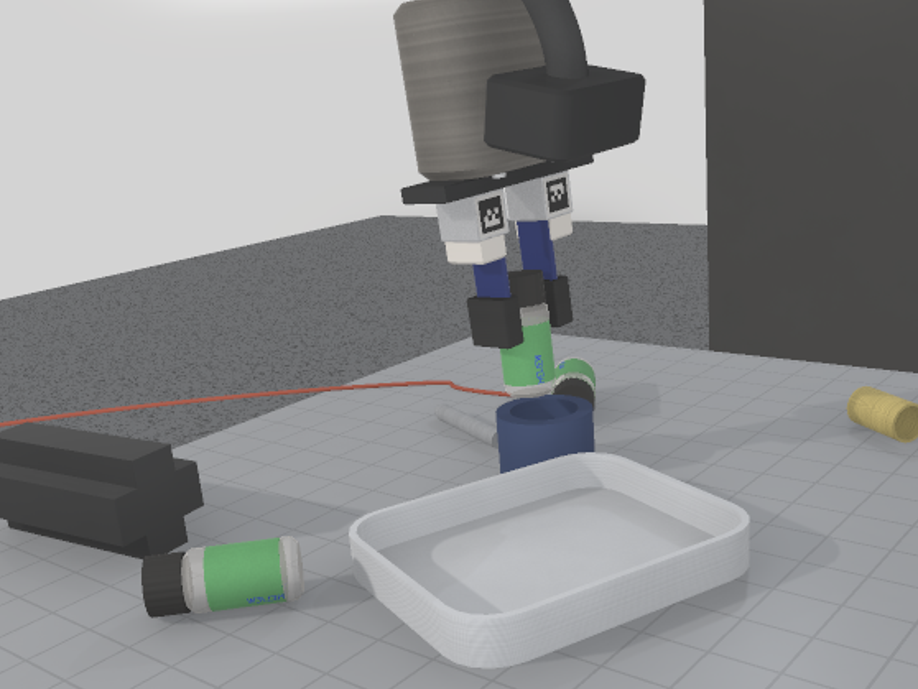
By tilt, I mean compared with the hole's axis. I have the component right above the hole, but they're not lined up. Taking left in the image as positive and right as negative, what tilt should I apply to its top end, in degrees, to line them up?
-3°

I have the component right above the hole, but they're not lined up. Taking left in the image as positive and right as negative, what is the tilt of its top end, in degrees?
3°

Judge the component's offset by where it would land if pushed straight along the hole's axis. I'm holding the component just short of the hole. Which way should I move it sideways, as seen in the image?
Right.

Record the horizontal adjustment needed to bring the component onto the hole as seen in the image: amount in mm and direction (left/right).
4.6 mm right

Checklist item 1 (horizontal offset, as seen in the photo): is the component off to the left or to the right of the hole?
Left
